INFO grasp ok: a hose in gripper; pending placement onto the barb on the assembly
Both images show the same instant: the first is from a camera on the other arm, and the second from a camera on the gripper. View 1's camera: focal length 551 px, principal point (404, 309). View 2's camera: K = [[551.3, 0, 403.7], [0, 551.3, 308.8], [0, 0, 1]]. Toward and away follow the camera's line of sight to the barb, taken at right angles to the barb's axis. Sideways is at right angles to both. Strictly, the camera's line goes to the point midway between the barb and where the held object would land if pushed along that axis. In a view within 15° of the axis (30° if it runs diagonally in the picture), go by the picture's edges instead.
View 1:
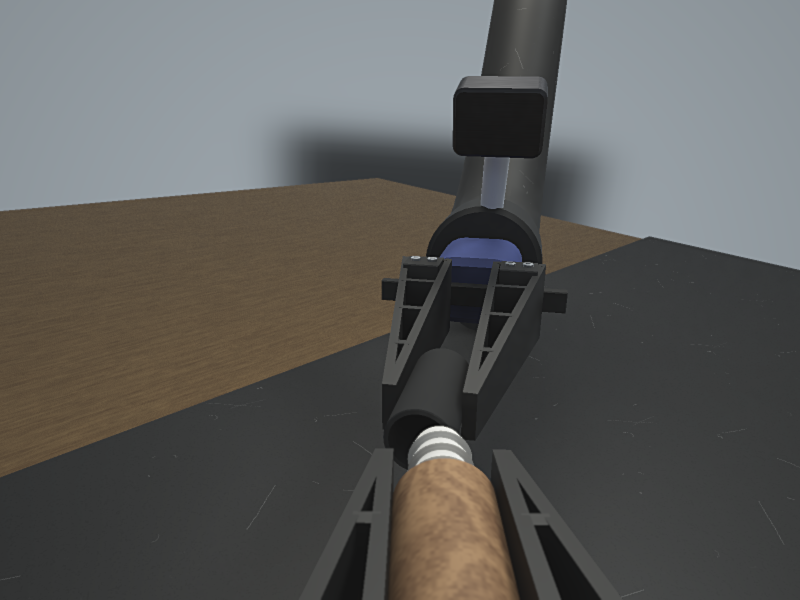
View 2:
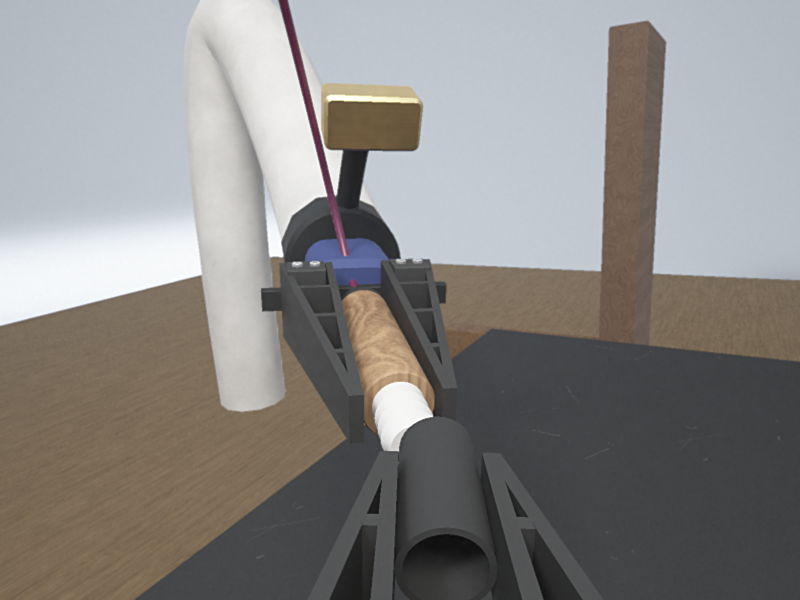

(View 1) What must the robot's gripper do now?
Swing the hose's back end 12° to the left, pivoting on its leading end. Move the hose 5.5 mm to the right. Then slide it straight on.

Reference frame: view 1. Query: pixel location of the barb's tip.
(438, 447)

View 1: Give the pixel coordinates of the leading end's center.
(418, 442)

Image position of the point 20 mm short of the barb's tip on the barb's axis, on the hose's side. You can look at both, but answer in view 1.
(435, 411)

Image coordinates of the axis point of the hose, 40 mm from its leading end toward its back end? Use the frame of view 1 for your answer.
(441, 379)

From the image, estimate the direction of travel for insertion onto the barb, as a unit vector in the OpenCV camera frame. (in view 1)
[-0.01, 0.31, -0.95]

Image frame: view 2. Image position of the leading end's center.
(436, 449)

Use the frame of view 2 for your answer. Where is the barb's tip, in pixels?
(414, 446)

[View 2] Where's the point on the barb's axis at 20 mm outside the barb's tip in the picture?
(432, 492)

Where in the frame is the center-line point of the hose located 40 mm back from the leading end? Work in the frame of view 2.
(444, 558)

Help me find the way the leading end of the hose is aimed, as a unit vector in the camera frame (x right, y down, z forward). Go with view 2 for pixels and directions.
[0.01, -0.30, 0.95]

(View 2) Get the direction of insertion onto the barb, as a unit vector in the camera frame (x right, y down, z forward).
[-0.20, -0.32, 0.93]

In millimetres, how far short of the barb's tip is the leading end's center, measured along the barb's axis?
2.5 mm

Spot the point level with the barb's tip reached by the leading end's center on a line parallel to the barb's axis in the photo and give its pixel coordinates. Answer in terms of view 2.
(433, 444)

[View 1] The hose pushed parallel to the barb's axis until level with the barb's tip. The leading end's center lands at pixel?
(418, 447)
